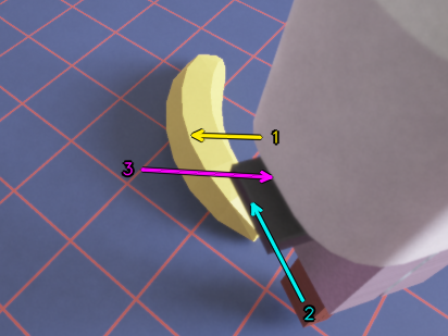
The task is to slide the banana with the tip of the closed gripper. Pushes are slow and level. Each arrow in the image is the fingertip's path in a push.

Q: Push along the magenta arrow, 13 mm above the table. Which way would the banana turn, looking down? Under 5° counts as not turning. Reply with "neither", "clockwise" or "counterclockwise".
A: counterclockwise
